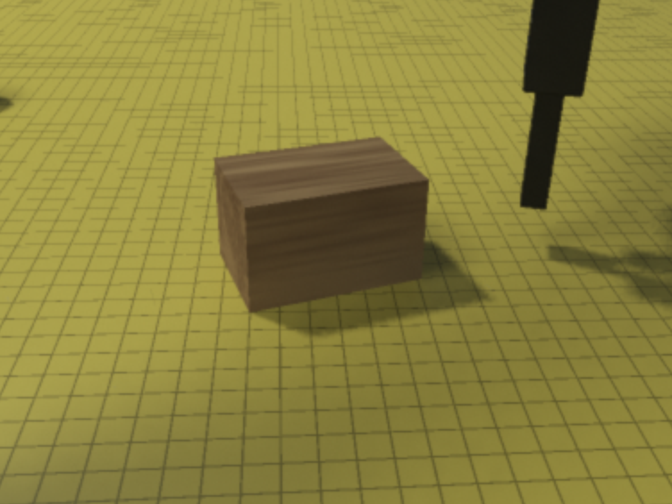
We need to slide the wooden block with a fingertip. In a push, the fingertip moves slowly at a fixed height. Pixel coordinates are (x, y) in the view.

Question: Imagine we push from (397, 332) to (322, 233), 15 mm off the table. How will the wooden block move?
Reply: It slides along with almost no turn.
